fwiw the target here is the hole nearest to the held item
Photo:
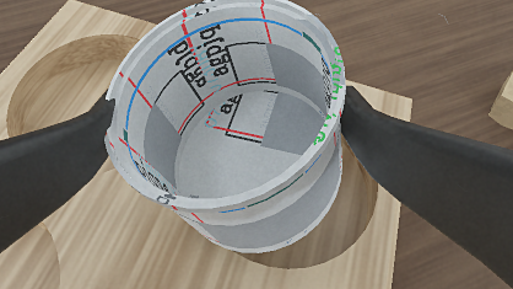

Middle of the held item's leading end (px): x=256, y=160
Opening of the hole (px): x=281, y=163
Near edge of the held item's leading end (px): x=245, y=252
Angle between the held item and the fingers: 54.7°
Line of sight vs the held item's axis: 29.8°
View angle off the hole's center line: 27.3°
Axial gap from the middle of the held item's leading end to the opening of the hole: 6 mm
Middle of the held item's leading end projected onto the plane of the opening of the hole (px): x=255, y=171
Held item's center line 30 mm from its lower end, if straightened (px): x=260, y=95
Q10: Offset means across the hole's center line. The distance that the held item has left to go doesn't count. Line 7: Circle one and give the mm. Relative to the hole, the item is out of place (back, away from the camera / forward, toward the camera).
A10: Forward, toward the camera, 4 mm
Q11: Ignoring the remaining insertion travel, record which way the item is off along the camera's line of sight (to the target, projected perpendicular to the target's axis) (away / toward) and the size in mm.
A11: Toward, 4 mm
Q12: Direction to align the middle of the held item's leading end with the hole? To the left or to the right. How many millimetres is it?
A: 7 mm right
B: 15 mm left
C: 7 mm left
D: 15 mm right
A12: A
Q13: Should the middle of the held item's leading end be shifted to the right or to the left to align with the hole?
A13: Right
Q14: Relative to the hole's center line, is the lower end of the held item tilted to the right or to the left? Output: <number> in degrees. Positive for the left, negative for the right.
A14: -15.0
